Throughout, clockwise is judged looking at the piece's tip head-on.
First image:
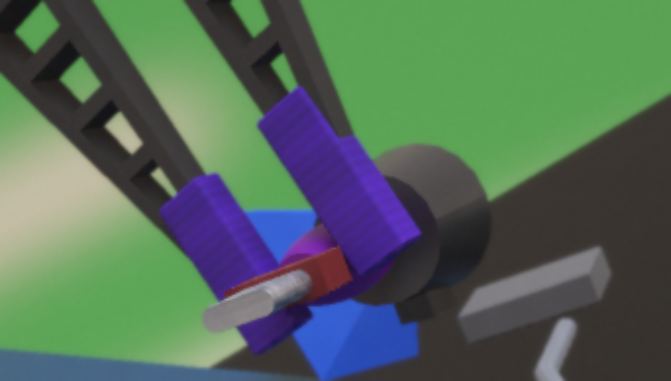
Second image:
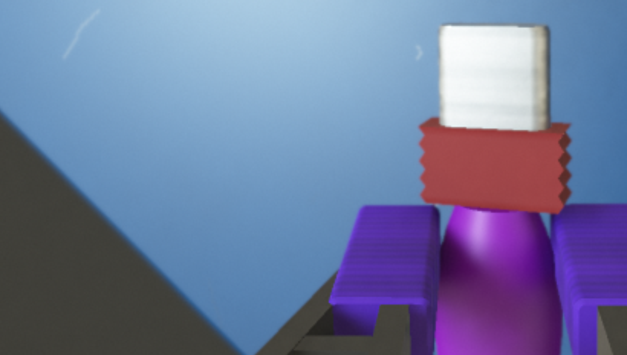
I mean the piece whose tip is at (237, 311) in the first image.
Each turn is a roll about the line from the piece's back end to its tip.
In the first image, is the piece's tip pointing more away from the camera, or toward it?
Toward

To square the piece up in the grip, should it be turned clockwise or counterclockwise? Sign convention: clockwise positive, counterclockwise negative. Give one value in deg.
-15
